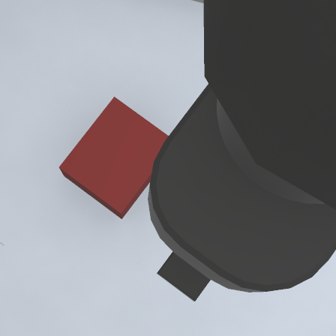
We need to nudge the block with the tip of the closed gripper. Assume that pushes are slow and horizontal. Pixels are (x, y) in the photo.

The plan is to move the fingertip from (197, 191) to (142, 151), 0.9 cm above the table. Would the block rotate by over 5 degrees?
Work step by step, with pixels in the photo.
In the photo, it goes mostly left.
The center of mass is at (118, 159).
The push's line passes above the center of mass.
Pushing left, above the center of mass, turns it counterclockwise.
Answer: Yes.
